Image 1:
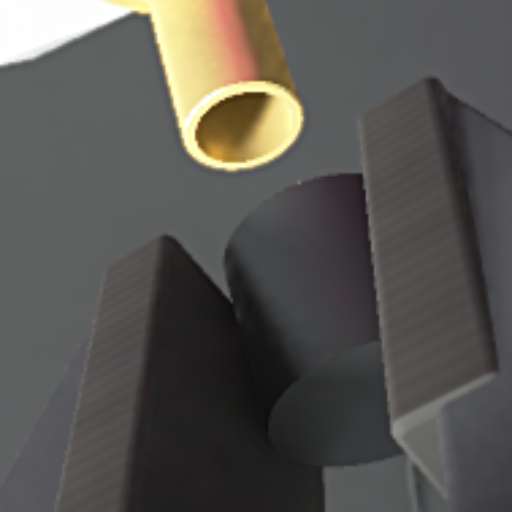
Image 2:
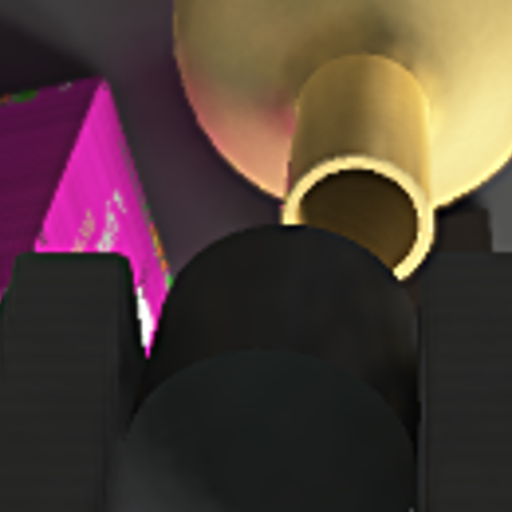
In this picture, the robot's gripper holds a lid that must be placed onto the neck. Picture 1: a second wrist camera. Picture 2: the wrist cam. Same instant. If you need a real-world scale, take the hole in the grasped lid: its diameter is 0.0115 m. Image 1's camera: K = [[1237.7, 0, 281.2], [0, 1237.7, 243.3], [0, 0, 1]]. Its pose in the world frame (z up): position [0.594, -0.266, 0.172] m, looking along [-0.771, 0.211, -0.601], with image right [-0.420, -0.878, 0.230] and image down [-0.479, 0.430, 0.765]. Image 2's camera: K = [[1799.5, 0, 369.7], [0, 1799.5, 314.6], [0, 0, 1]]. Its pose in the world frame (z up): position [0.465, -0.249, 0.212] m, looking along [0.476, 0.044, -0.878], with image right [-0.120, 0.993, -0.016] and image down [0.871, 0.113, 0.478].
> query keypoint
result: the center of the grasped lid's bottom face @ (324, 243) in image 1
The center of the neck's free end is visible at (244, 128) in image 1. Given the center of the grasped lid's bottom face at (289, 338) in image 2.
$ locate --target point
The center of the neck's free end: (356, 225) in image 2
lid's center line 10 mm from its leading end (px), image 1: (360, 348)
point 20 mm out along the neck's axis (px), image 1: (300, 316)
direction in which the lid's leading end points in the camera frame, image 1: [-0.24, -0.75, 0.62]
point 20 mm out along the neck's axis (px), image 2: (348, 373)
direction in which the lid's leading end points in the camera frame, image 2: [0.03, -0.49, 0.87]
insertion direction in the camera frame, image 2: [0.02, -0.48, 0.88]
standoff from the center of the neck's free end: 15.3 mm
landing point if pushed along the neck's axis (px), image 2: (301, 229)
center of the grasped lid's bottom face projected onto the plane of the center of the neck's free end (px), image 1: (278, 103)
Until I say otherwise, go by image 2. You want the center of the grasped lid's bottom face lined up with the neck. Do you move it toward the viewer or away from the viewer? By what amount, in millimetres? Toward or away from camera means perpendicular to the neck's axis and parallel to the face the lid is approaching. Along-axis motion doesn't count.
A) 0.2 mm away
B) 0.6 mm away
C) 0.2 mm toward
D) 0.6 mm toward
D
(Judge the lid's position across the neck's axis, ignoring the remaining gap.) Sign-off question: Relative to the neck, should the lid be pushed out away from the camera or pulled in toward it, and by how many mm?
In toward the camera, 0.6 mm
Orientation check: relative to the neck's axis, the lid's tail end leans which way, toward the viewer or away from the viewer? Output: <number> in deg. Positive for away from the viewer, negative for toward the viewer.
+1
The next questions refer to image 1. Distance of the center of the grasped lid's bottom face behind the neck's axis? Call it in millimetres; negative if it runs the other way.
-1.7
